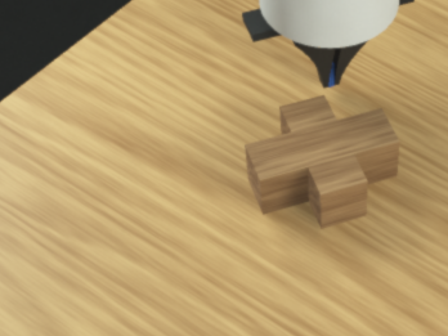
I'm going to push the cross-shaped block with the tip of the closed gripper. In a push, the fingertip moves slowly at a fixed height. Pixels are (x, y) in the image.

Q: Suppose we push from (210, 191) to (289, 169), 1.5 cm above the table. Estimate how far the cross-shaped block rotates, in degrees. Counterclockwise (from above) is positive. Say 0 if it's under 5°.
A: 0
